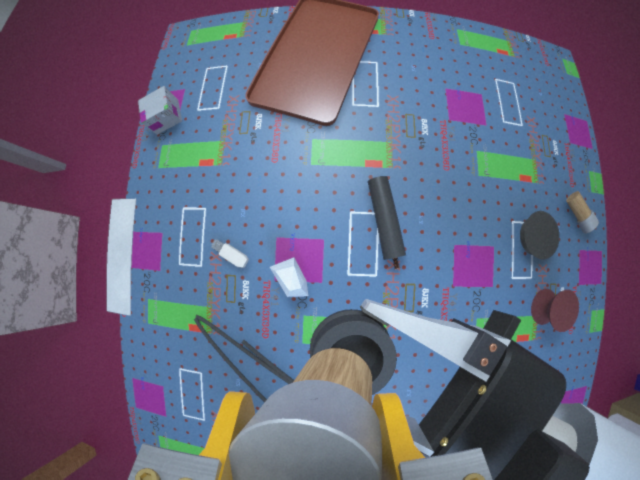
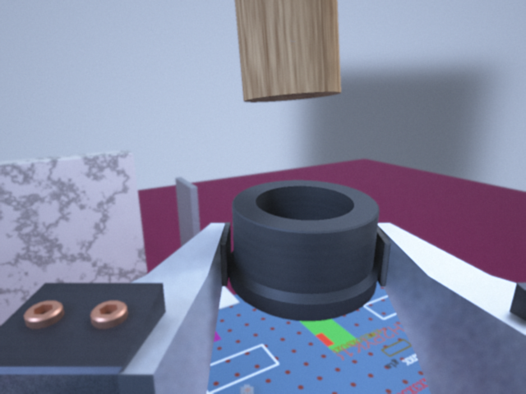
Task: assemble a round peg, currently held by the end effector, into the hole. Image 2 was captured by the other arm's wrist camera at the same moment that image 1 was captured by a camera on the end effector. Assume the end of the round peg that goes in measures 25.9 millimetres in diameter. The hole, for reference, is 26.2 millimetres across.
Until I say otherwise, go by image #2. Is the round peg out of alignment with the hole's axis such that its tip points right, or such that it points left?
Right
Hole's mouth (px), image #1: (354,362)
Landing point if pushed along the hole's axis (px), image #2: (289,190)
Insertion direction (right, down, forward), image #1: [0.00, 0.05, 1.00]
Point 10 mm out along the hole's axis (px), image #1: (357,370)
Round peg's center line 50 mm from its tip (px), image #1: (307,463)
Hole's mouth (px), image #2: (304,201)
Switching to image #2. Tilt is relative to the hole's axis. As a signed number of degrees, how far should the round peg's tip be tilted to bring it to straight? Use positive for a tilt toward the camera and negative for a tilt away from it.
-8°
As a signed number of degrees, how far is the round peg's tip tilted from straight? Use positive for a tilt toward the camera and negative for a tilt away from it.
+8°
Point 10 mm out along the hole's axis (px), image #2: (305,164)
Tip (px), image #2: (291,97)
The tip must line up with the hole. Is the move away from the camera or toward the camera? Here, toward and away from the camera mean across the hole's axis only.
Toward
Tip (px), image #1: (336,381)
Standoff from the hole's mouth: 26.2 mm
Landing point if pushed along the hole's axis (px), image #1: (333,358)
